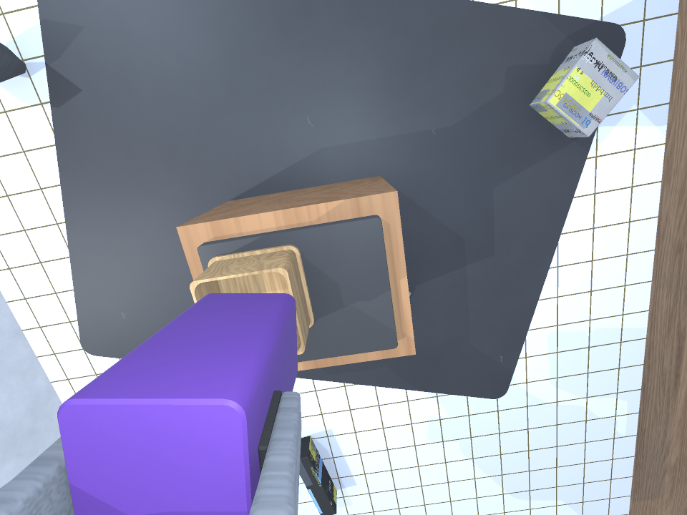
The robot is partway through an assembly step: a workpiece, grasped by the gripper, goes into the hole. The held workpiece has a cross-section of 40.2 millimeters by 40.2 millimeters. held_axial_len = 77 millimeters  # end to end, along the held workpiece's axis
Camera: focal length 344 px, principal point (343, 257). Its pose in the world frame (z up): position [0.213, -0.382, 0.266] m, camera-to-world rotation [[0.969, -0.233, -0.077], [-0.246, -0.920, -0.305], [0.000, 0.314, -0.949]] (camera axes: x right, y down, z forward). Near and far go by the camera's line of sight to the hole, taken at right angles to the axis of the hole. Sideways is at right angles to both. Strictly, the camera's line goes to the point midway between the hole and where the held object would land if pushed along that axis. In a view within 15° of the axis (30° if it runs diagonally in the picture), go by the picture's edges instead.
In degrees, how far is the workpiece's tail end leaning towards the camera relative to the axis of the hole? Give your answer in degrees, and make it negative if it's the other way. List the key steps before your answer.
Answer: Tip at (251, 336)
50 mm back along its center line: (206, 406)
If it were straight, that would be at (209, 425)
The difference has a component of 14.9 px towards the camera
At about 2.67 px/mm, that's 14.9 / 2.67 = 5.6 mm
Its tail end leans asin(5.6 / 50) = 6° that way, so its tip points away from the camera
Final answer: 6
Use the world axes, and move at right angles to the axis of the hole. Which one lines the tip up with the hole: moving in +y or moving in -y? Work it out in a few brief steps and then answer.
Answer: Move right ≈ -4.4 mm, along [0.74, -0.67, 0.00]
Move away from the camera ≈ -1.4 mm, along [-0.67, -0.74, 0.00]
y: -4.4 × -0.67 + -1.4 × -0.74 = 4.0 mm
Final answer: +y
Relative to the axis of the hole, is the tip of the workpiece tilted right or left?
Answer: right
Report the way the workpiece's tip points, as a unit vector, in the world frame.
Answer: [-0.03, -0.12, -0.99]
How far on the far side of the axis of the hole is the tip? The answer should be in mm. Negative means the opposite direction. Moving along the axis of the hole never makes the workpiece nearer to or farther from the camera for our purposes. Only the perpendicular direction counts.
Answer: 1.4
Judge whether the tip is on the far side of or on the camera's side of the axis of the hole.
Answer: far side
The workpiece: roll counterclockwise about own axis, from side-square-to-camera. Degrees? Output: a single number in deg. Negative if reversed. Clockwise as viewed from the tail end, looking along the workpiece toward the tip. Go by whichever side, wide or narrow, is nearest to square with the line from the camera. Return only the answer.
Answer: 33
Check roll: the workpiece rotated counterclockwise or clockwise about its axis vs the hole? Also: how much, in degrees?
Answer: 9° clockwise
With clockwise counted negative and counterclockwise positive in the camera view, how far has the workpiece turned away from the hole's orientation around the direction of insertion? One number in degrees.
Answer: -9°
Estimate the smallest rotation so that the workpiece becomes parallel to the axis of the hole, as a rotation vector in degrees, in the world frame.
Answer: [7, -2, 0]
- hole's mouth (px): (249, 319)
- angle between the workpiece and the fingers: 7°
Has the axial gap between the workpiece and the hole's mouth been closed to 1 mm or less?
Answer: no
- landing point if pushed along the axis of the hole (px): (256, 325)
